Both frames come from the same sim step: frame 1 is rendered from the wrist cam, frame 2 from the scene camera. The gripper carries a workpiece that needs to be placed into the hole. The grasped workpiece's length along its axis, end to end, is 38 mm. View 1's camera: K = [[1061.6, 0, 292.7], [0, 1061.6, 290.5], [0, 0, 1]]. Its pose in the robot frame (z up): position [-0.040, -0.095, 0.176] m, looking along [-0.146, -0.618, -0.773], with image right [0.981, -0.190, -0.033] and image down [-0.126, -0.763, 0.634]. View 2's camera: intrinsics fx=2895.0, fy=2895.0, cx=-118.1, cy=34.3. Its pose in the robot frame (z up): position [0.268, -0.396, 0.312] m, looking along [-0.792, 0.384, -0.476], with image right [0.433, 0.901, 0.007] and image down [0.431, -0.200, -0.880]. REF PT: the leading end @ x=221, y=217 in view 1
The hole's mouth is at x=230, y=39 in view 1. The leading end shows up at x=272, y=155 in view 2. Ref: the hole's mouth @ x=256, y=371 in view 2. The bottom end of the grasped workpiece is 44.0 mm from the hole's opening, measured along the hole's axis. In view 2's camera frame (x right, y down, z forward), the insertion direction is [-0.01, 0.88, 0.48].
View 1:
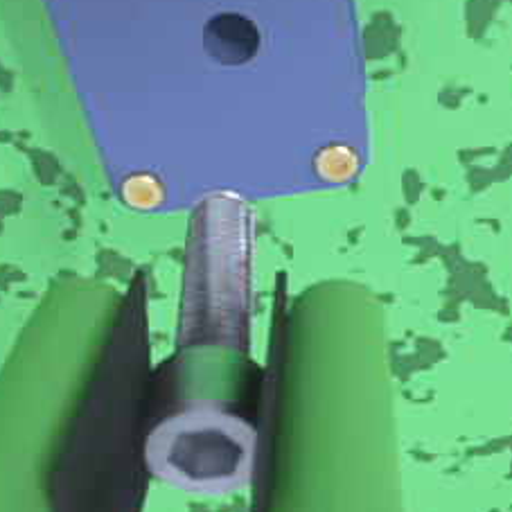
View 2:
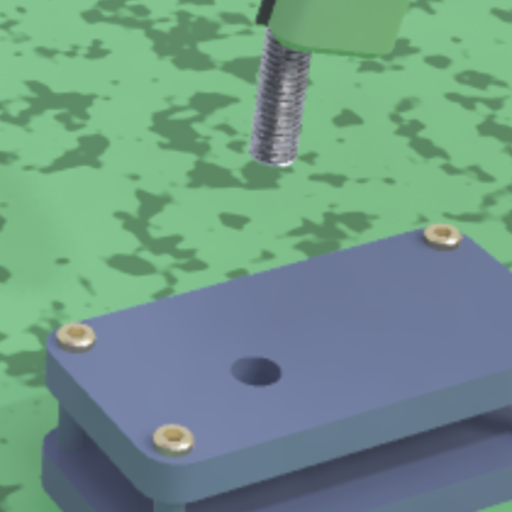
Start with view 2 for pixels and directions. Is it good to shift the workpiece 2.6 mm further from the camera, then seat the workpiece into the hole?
No. Tilt the workpiece's rear end 3 deg to the left, pivoting on its leading end. Then make that move, and slide it straight in.
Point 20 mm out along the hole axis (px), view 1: x=219, y=106
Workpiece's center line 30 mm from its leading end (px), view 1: x=209, y=391
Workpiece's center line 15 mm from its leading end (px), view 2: x=283, y=75
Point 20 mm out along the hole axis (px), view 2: x=264, y=271
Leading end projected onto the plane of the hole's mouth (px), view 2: x=254, y=380
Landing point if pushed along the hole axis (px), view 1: x=246, y=47

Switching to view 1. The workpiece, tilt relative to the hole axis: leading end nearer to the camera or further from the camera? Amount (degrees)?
Further, 2 deg

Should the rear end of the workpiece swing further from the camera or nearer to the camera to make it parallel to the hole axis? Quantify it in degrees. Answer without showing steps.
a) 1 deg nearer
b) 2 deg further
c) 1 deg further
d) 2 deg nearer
b
